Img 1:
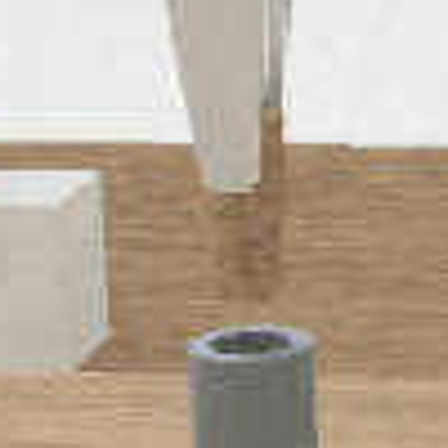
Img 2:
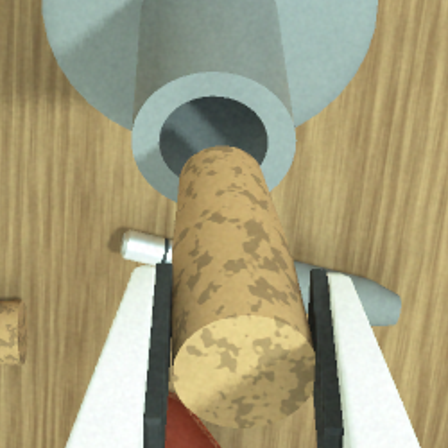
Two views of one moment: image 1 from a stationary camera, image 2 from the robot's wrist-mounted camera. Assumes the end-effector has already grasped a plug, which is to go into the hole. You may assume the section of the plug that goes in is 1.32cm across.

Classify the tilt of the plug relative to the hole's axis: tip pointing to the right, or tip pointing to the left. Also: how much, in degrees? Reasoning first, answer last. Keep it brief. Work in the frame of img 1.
Tip at (249, 296)
10 mm back along its center line: (246, 236)
If it were straight, that would be at (246, 237)
The difference has a component of 0.0 px to the right
At about 6.18 px/mm, that's 0.0 / 6.18 = 0.0 mm
Its tail end leans asin(0.0 / 10) = 0° that way
Final answer: 0°

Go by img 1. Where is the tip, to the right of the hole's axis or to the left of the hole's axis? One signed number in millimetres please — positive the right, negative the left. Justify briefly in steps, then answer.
Tip at (249, 296), hole at (250, 343)
Gap along the axis ≈ 7.8 mm
Pushed straight in, it lands at (251, 341)
Its miss has a component of 1.0 px to the right
Scale that way ≈ 6.13 px/mm
Offset = 1.0 / 6.13 = 0.2 mm
Final answer: +0.2

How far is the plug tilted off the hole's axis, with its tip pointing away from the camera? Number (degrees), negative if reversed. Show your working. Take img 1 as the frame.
If it were straight, the plug would be seen about 75° from end-on
It's seen about 77° from end-on
Its tail end leans 77 - 75 = 2° further from the camera, so its tip points nearer to the camera
Final answer: -2

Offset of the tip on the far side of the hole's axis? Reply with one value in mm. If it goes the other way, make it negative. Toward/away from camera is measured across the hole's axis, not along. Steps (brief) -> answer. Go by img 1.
Img 1: tip at (249, 296), hole at (250, 343)
Img 2: tip at (221, 181), hole at (213, 142)
Let g be the gap along the axis, d the offset away from img 1's camera, and s the offset to the right in img 1
s ≈ 0.2 mm
In img 1 it looks 7.7 mm out along the axis: 0.96 g + 0.28 d = 7.7
In img 2 it looks 0.8 mm across the axis (right is positive): 0.99 d + 0.13 s = 0.8
Solving: g = 7.8 mm, d = 0.8 mm
Final answer: +0.8
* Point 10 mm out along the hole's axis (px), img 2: (215, 192)
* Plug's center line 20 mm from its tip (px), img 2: (235, 297)
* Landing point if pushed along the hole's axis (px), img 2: (219, 142)
